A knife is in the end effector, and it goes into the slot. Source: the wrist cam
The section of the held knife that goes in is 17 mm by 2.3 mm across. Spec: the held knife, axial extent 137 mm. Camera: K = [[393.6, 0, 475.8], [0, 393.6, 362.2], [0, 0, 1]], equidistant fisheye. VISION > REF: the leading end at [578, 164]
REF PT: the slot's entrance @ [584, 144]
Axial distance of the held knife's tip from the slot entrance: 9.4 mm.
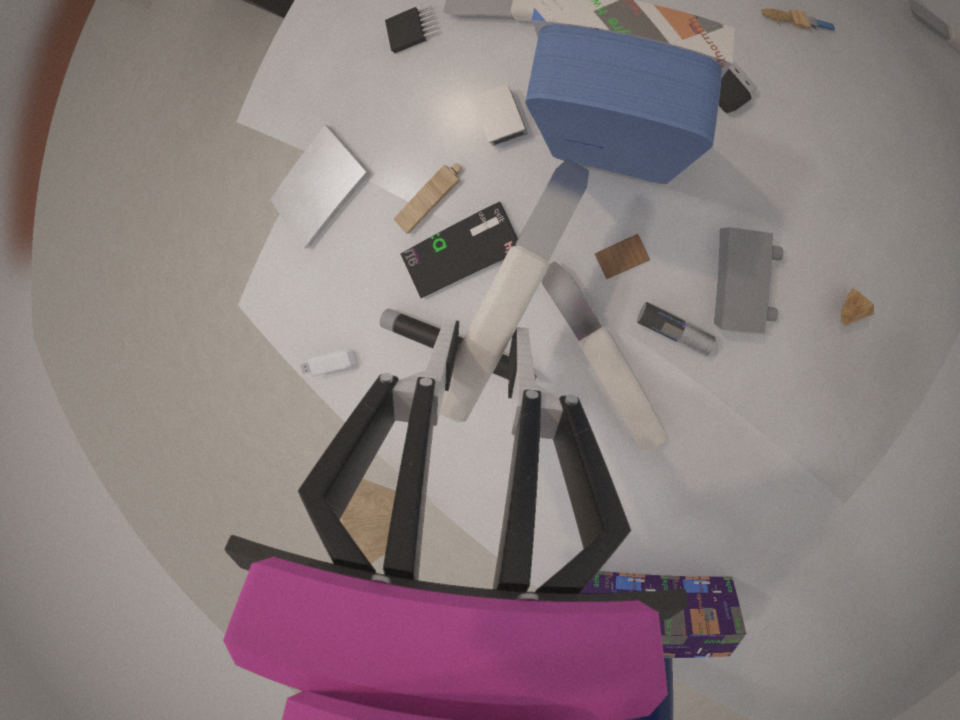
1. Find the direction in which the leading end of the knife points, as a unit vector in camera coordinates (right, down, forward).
[0.45, -0.86, -0.23]
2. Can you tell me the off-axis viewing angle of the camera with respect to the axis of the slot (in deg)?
76
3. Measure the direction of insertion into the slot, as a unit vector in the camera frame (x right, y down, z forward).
[0.18, -0.92, -0.35]
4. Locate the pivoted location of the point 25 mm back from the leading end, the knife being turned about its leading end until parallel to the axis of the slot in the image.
[568, 214]
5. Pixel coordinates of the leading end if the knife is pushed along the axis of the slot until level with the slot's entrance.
[581, 146]
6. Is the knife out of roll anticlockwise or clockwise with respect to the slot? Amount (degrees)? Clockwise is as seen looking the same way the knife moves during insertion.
16° clockwise
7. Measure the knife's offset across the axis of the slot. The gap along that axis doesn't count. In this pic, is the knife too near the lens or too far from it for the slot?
Too far
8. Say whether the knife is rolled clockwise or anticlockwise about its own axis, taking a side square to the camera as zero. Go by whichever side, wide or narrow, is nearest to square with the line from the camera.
Clockwise
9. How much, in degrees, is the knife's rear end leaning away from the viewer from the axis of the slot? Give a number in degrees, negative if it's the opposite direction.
-9
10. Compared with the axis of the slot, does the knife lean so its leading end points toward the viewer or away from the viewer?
Away
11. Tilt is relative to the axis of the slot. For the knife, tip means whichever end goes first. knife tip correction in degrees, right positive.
-15
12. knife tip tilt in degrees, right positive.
15
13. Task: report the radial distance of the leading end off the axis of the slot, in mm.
5.3
